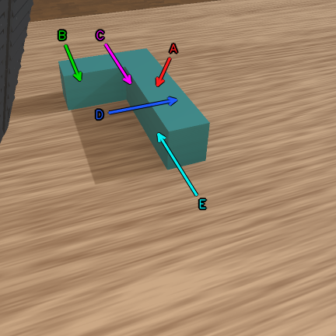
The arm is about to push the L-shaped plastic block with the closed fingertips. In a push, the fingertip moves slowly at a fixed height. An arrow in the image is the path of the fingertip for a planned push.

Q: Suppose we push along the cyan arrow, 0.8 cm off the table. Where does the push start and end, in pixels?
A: From (196, 194) to (158, 134)

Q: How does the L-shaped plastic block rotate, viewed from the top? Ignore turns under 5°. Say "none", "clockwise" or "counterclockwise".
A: none
